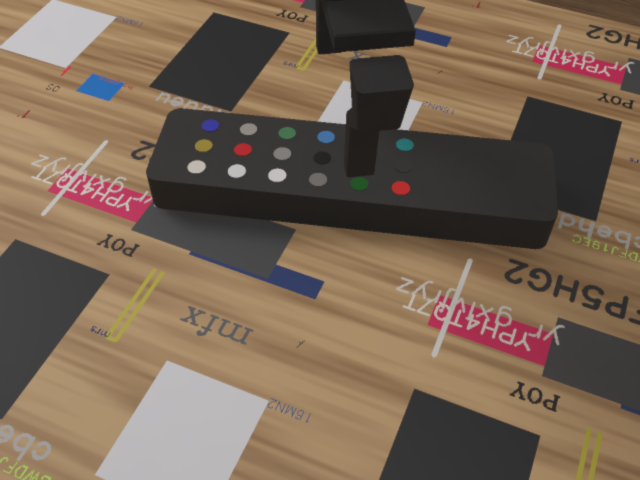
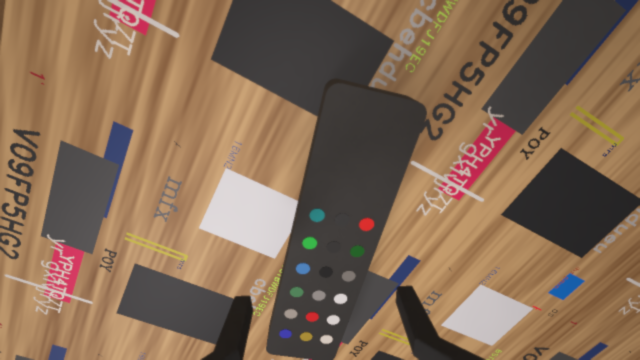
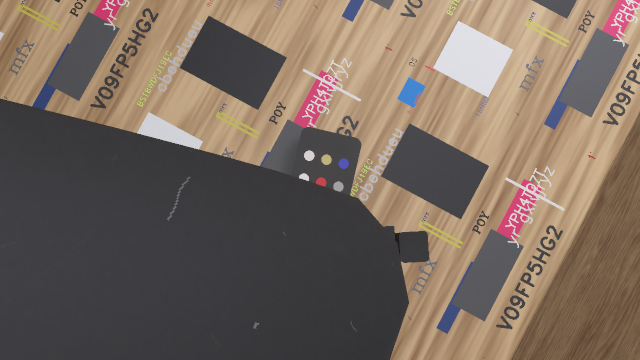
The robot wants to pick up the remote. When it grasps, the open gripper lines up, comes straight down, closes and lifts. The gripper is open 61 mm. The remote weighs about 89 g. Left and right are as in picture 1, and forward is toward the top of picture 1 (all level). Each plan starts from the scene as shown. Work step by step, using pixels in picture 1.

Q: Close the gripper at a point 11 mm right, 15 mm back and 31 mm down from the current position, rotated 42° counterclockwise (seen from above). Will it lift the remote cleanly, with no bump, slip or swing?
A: Open fingertips: (310, 154) and (434, 228)
Their height above the table: 12 mm
Way in: a finger hits the remote at (290, 145).
Answer: No.

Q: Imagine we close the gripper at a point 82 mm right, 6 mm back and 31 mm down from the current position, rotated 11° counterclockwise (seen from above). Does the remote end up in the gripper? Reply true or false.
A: Open fingertips: (509, 125) and (587, 230)
Their height above the table: 11 mm
Way in: clear.
The fingers overlap it by 6 mm from their tips.
They meet a corner or a slope.
That's too steep for friction to hold.
Answer: false

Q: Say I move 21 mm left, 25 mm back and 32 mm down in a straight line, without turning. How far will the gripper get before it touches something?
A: Path of the gripper's tip: (342, 104) to (286, 211)
Height above the table: 42 mm to 10 mm
After 37 mm, a finger hits the remote at (274, 126).
Answer: About 37 mm
